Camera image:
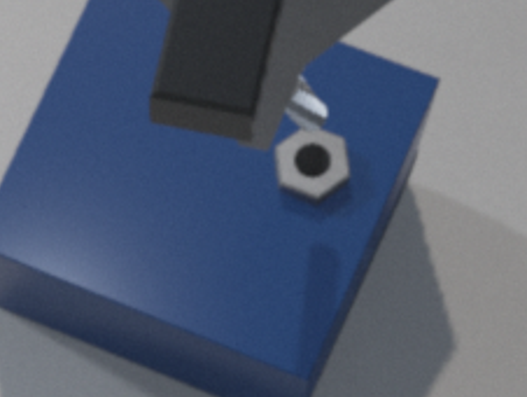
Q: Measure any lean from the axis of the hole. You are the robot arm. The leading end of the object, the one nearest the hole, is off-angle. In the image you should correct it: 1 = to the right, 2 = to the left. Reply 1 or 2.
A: 2
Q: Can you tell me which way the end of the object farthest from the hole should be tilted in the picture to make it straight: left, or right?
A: Right
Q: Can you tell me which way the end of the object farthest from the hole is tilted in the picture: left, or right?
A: Left
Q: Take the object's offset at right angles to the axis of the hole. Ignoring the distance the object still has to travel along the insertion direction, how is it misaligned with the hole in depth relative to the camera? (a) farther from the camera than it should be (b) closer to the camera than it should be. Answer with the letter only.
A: a
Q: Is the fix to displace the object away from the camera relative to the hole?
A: No
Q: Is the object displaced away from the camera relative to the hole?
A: Yes
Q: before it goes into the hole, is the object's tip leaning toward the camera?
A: no
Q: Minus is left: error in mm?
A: -1.4 mm
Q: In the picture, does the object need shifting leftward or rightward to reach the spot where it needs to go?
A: It needs shifting rightward.
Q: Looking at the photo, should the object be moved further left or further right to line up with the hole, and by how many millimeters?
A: Further right, 1.4 mm
